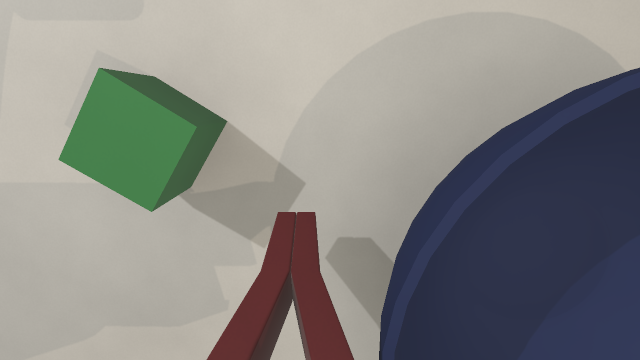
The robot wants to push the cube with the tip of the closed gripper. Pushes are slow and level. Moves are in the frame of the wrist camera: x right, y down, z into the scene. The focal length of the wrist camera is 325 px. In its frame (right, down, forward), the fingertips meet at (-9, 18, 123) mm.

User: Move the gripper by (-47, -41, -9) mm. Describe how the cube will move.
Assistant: It slides, and turns counterclockwise by about 30° (seen from above).

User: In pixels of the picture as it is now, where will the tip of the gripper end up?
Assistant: (162, 114)

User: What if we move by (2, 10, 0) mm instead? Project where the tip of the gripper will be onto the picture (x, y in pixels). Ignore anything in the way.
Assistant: (302, 255)
